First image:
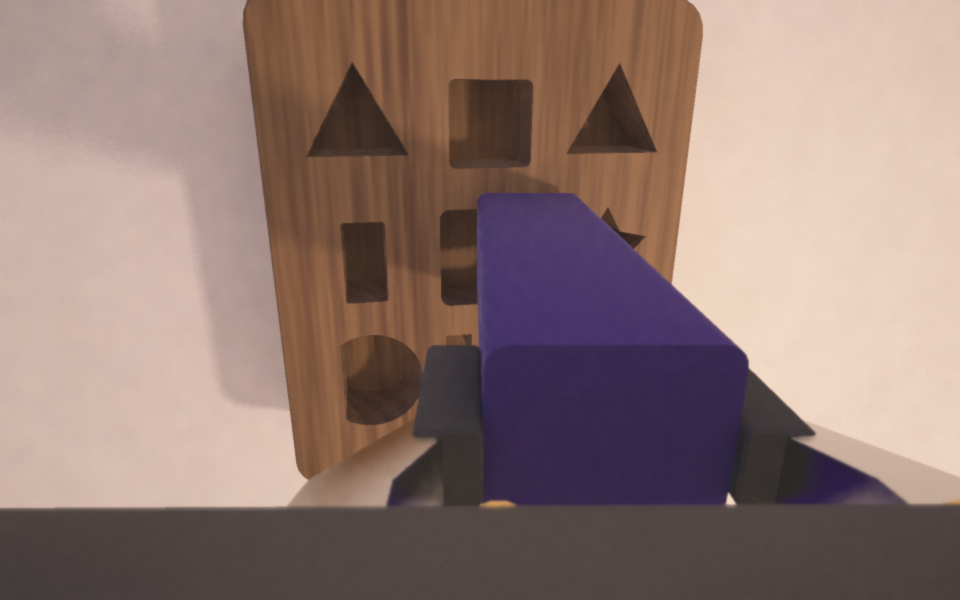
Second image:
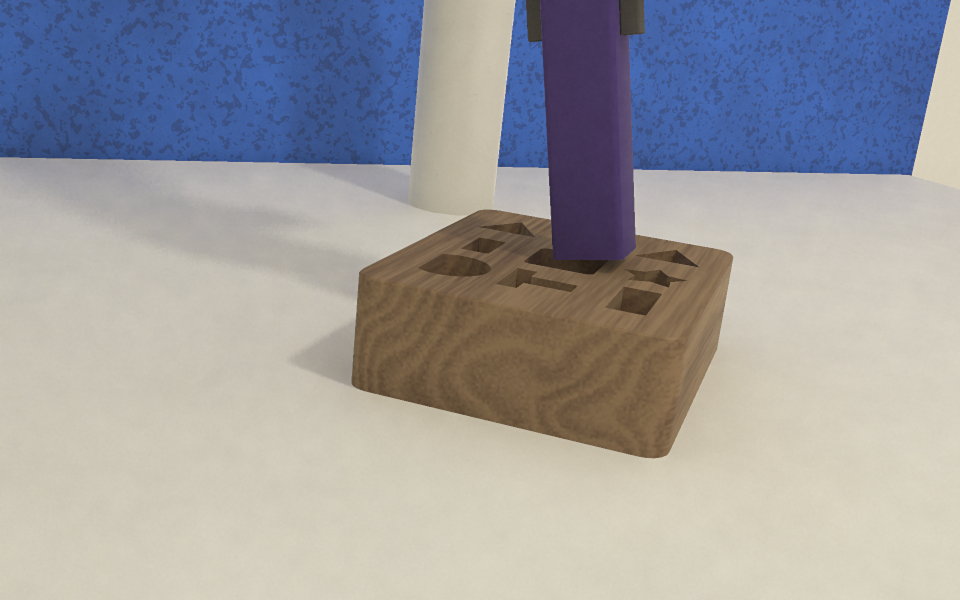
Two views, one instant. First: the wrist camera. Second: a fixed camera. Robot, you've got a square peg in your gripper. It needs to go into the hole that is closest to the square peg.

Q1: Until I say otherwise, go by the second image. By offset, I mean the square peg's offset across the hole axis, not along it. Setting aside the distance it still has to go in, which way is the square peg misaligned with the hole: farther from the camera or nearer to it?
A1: Farther
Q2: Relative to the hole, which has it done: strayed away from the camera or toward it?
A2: away
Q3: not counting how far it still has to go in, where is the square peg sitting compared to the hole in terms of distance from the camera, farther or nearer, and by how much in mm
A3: farther, 3.1 mm
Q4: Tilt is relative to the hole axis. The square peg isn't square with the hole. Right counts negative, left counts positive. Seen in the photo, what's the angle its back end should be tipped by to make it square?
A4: -10.0°
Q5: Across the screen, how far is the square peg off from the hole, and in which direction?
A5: 13.3 mm to the right
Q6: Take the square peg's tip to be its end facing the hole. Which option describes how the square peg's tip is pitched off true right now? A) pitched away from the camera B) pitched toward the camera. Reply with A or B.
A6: B
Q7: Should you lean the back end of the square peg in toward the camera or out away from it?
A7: toward
